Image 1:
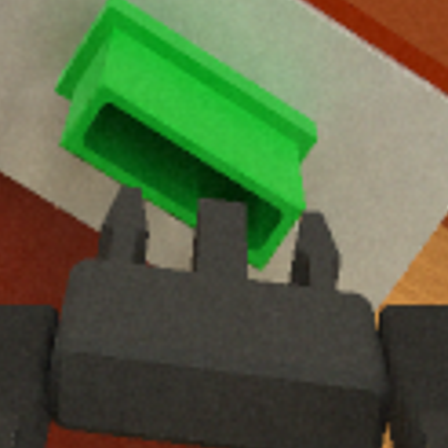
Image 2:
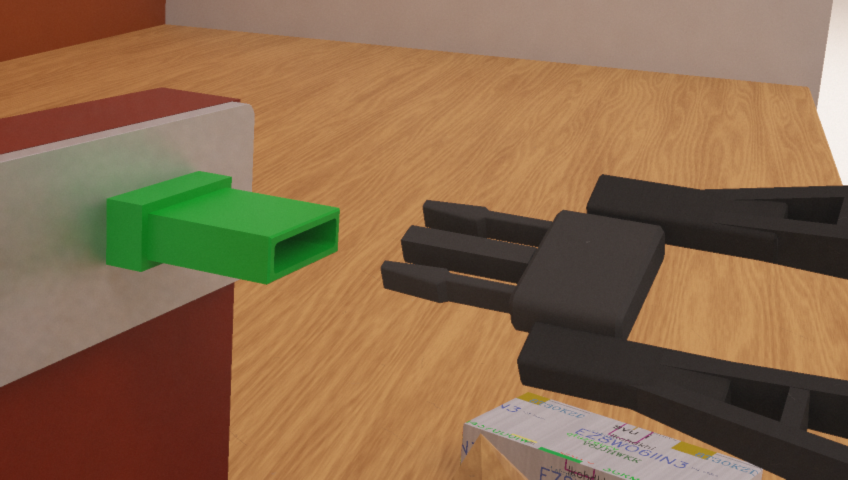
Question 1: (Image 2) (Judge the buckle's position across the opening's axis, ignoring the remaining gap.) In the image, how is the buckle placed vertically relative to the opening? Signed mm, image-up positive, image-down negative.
+4 mm
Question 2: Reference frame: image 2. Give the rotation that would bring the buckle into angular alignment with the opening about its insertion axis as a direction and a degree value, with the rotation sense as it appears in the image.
clockwise 25 deg
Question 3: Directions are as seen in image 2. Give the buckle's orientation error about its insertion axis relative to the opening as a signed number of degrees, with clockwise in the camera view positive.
-25°
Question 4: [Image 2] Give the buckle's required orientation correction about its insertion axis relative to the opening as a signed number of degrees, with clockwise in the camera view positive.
25°
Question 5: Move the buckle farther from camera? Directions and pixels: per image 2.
No
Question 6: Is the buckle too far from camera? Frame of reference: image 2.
Yes
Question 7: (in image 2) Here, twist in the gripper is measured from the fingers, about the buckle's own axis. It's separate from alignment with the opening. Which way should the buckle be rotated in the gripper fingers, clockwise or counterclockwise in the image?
Counterclockwise
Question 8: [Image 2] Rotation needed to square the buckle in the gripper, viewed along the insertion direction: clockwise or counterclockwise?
Counterclockwise
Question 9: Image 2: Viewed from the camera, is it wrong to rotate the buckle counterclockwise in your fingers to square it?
No
